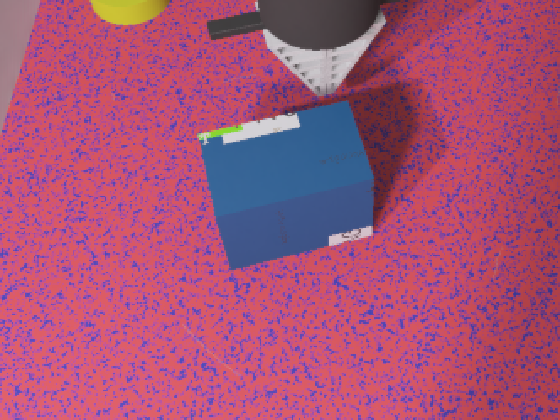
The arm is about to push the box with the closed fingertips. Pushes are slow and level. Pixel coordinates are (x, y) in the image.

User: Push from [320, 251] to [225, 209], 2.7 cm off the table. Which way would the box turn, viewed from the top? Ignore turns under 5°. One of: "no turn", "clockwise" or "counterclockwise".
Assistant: clockwise
